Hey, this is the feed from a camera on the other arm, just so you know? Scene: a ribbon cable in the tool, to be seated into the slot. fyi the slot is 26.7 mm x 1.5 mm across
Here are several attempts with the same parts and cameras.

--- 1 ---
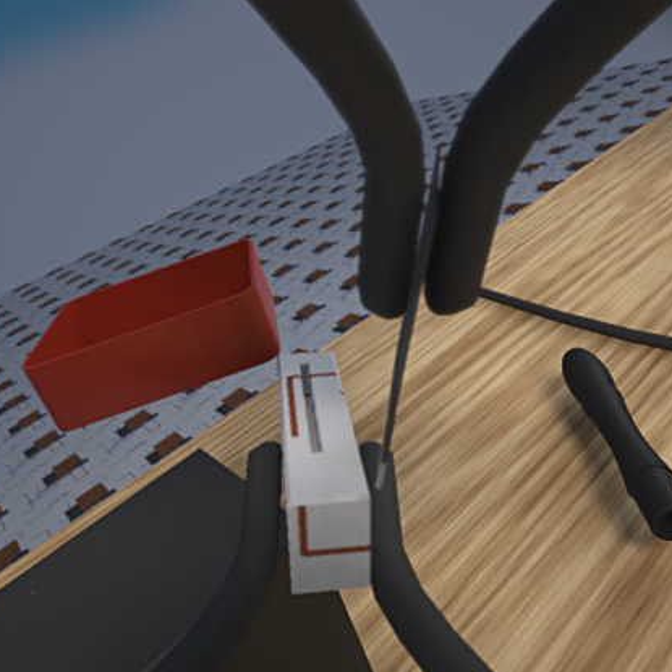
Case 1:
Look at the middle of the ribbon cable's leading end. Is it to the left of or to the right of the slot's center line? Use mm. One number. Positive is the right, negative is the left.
11.7

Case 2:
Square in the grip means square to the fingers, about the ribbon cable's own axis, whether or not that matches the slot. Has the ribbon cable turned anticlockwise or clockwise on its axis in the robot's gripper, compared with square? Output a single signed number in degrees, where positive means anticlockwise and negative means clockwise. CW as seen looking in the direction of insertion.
-16

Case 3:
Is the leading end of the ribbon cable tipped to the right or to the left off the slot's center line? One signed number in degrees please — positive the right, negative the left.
-8
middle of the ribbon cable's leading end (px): (387, 422)

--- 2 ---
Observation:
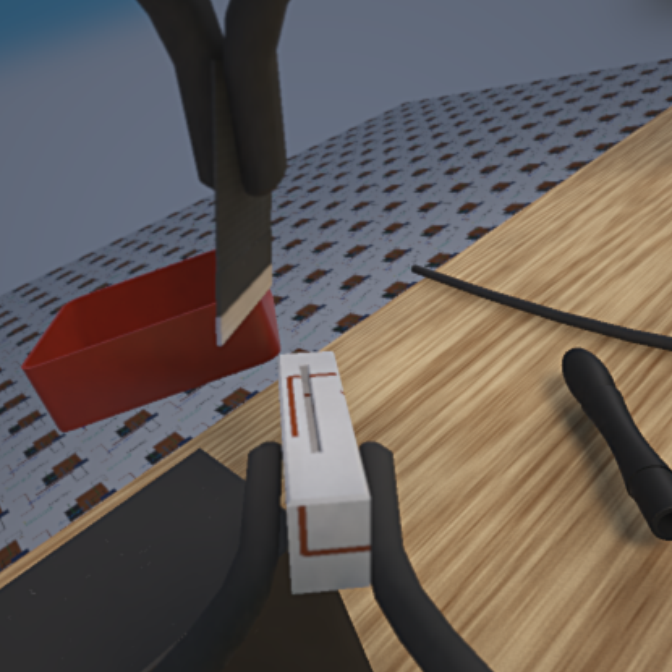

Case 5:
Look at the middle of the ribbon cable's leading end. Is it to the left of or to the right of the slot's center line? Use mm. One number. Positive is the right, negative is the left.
-8.8

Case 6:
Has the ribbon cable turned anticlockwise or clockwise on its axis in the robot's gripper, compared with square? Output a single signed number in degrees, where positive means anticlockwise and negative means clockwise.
0

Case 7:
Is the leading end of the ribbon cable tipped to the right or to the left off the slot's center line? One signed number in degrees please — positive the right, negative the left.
-4
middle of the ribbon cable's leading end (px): (247, 311)

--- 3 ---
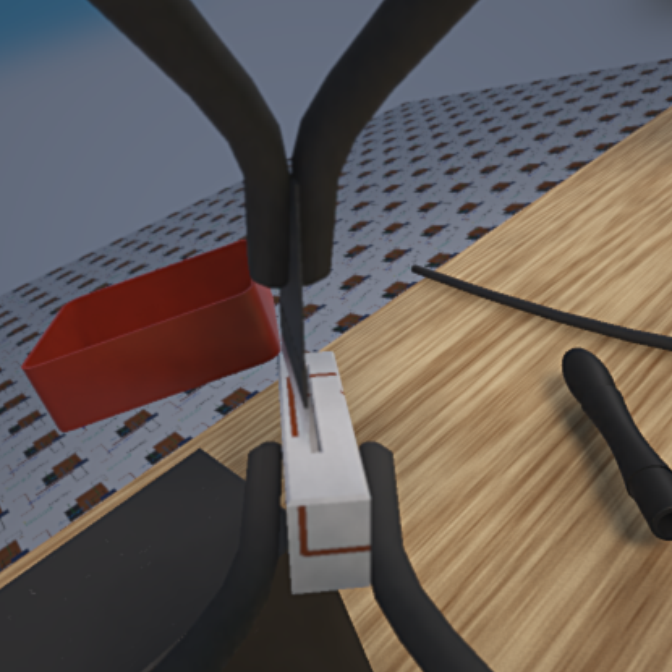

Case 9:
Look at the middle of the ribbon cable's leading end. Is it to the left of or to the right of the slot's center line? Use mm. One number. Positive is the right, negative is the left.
-2.3

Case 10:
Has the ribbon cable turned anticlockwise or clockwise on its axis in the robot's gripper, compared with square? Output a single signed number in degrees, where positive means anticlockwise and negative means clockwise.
0

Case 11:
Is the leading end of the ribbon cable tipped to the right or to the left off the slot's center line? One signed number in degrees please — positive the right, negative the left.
0
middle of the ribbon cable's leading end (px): (294, 387)

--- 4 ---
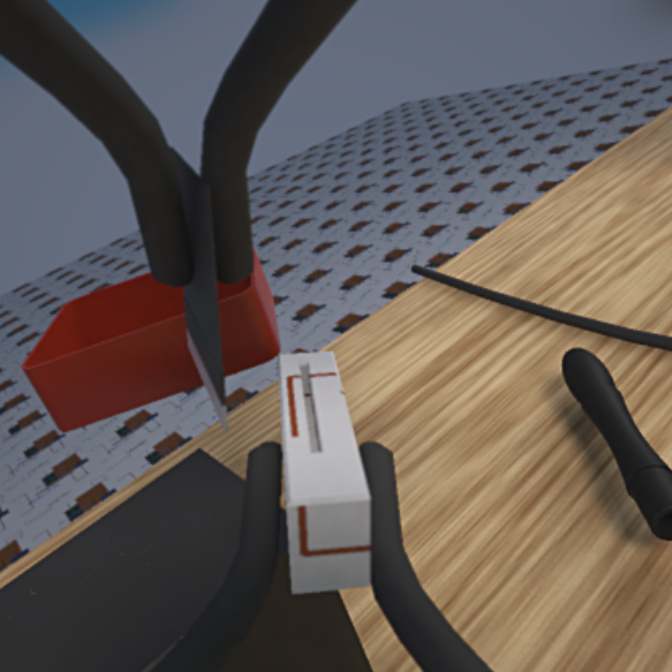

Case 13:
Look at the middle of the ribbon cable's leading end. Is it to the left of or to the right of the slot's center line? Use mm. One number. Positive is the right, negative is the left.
-16.4

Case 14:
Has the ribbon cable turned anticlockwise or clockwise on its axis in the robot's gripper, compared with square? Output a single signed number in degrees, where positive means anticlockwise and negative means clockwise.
17

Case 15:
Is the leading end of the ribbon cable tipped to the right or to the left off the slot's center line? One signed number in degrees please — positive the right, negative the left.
-2
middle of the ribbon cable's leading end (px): (206, 383)
